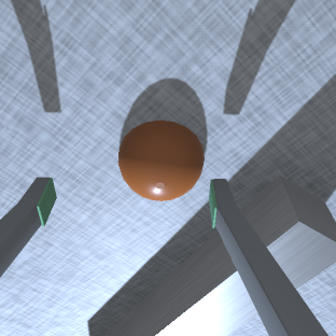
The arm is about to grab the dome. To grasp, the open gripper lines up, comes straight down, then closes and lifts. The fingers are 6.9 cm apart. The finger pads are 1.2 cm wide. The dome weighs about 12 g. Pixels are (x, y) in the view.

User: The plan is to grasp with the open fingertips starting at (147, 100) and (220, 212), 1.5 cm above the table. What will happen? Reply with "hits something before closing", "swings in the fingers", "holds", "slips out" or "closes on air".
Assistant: slips out
